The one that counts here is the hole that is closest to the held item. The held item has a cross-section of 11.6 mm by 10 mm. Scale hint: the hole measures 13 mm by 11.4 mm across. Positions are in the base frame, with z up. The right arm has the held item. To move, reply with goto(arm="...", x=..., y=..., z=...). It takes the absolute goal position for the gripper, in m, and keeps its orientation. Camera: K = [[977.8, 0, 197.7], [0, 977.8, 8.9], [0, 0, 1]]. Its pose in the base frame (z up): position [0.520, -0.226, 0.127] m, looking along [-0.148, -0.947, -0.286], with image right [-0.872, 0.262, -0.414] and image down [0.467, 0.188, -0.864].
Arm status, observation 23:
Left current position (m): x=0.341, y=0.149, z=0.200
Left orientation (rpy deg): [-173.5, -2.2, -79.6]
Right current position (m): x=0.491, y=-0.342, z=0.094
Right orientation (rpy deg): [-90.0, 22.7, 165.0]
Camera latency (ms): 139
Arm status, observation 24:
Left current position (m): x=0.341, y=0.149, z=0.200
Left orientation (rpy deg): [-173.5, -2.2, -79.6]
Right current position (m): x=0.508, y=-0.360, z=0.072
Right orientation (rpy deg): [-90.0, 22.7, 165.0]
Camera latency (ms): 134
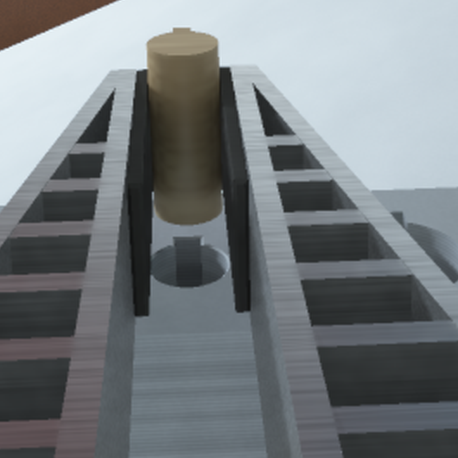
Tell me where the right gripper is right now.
x=0.508, y=-0.360, z=0.072
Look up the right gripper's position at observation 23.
x=0.491, y=-0.342, z=0.094
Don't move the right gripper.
goto(arm="right", x=0.508, y=-0.360, z=0.072)
